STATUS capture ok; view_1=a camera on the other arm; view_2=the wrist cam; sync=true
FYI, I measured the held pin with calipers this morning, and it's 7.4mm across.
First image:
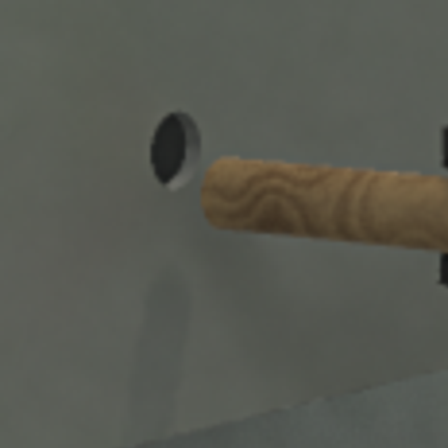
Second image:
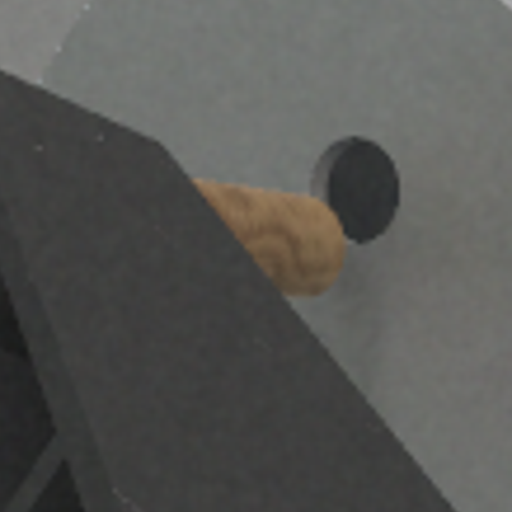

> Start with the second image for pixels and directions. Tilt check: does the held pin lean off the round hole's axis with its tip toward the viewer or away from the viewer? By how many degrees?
3° away

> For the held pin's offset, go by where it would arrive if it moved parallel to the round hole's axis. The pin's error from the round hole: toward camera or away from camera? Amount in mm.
Away from camera, 0.8 mm.

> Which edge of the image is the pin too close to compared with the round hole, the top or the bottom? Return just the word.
bottom

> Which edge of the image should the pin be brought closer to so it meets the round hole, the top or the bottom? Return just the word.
top
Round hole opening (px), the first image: (176, 150)
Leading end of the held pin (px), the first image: (223, 193)
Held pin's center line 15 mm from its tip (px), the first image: (339, 204)
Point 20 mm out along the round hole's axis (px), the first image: (326, 169)
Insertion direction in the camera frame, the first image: [-0.81, -0.16, 0.56]
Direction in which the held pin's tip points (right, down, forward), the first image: [-0.83, -0.13, 0.54]
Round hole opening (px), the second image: (354, 190)
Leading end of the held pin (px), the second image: (300, 246)
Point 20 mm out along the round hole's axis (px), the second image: (180, 164)
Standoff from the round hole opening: 4.8 mm
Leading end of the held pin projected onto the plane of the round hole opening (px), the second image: (340, 251)
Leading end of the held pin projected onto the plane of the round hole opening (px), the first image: (188, 188)
